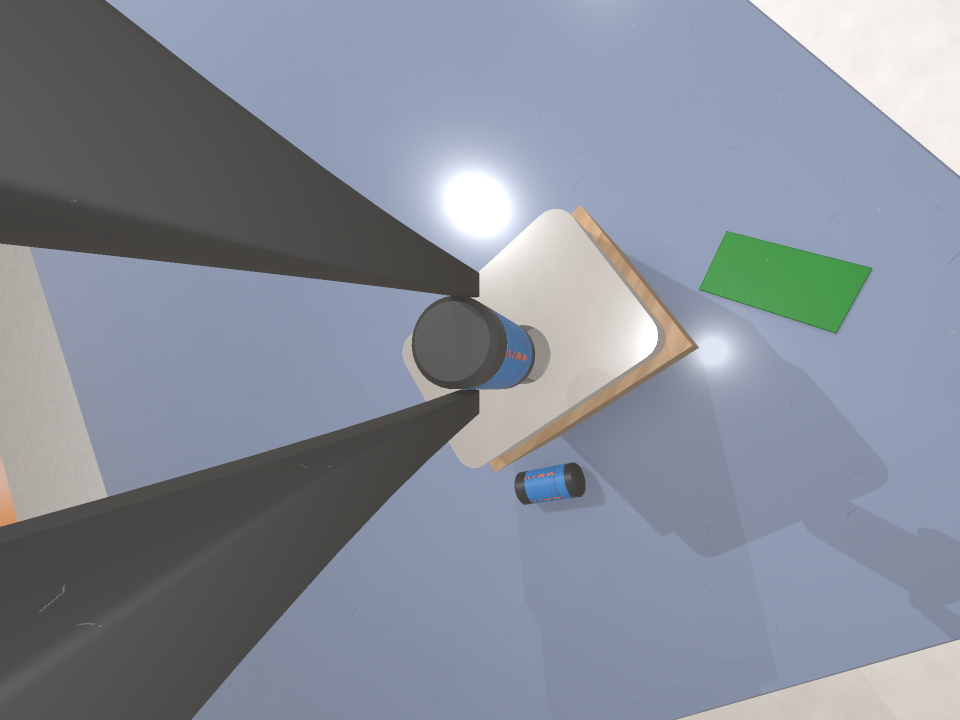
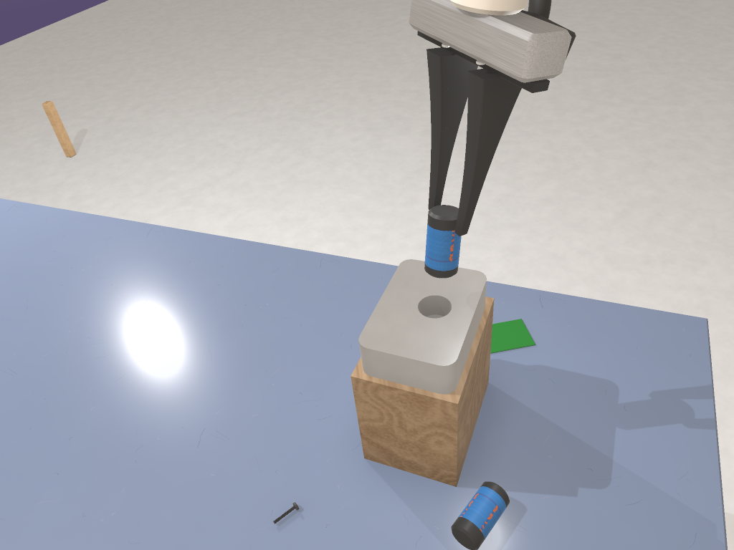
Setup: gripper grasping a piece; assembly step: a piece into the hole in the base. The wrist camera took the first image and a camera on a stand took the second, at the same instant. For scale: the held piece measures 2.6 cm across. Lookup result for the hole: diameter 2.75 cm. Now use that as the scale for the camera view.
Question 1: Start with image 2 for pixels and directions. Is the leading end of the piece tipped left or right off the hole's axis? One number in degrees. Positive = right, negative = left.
-5
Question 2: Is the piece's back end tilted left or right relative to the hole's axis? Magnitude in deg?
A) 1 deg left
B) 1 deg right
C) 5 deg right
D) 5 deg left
C
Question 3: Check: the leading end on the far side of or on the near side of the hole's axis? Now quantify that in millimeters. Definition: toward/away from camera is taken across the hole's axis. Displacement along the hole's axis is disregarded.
3.9 mm to the far side
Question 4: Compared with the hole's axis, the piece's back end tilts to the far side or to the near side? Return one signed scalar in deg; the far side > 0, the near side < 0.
10
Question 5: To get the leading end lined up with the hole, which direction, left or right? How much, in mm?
5.4 mm left
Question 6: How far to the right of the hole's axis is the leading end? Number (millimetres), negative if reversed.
5.4
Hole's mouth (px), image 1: x=522, y=354
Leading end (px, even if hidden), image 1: x=503, y=355
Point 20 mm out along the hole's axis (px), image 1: x=503, y=354
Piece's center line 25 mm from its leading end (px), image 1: x=482, y=349
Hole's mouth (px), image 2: x=434, y=306
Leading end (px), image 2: x=440, y=271
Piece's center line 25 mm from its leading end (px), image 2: x=443, y=242
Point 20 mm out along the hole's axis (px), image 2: x=434, y=288
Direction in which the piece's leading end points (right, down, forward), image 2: [-0.01, 0.87, 0.50]
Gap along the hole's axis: 34.1 mm
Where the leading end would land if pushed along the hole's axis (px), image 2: x=441, y=303
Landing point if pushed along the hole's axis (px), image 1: x=535, y=354
